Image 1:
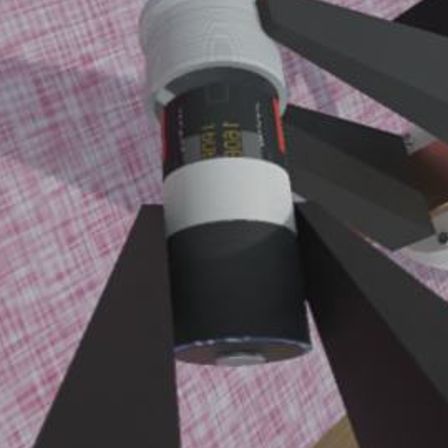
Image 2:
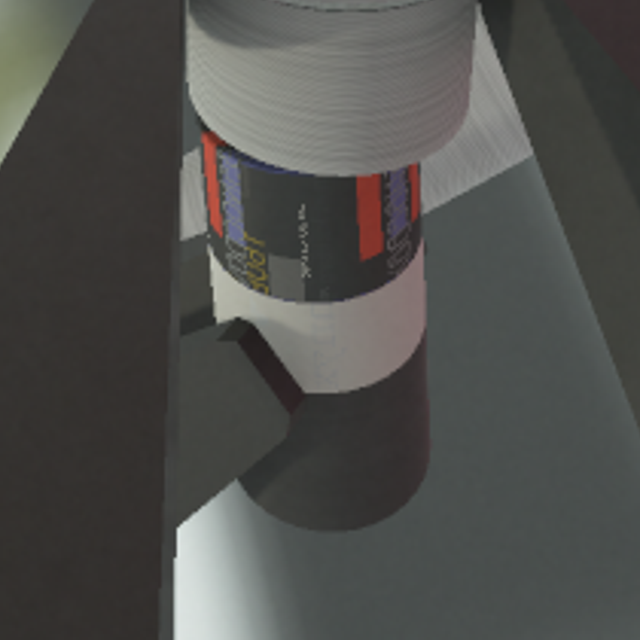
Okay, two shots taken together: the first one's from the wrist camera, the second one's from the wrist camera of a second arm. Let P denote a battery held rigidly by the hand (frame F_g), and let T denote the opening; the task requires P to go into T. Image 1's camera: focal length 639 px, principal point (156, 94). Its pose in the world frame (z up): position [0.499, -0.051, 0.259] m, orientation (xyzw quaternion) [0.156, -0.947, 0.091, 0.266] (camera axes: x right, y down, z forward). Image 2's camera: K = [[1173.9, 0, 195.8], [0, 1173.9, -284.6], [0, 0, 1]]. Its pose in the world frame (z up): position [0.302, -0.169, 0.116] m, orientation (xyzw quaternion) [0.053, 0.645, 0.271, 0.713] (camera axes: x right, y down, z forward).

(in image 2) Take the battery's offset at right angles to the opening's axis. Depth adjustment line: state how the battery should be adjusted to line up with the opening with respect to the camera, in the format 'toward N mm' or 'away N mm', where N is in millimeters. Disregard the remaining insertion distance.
toward 1 mm
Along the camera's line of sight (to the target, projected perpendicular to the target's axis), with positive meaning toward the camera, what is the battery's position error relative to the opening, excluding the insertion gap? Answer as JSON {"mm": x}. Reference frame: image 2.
{"mm": -1}
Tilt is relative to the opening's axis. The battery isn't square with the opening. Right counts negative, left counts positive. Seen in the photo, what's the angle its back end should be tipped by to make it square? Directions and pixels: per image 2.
5°
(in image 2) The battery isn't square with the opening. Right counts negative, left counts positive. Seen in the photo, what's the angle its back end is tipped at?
-5°
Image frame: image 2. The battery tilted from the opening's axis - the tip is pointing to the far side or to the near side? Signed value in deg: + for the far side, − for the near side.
3
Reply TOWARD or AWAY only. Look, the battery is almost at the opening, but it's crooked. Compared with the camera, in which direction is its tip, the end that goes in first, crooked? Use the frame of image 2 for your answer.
AWAY
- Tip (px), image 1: (219, 114)
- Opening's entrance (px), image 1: (216, 106)
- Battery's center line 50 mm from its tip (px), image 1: (239, 354)
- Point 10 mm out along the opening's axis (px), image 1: (219, 143)
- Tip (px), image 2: (305, 101)
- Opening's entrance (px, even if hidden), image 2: (327, 80)
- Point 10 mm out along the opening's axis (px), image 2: (324, 151)
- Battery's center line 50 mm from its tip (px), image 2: (328, 440)
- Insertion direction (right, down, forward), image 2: [0.00, -0.95, -0.32]
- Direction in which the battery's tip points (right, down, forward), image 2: [-0.08, -0.96, -0.26]
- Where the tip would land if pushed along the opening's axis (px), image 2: (306, 72)
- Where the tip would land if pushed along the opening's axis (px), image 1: (218, 99)
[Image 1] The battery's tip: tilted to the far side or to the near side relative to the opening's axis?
Near side
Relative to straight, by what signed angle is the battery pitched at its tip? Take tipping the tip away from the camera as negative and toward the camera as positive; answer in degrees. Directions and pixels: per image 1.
+6°
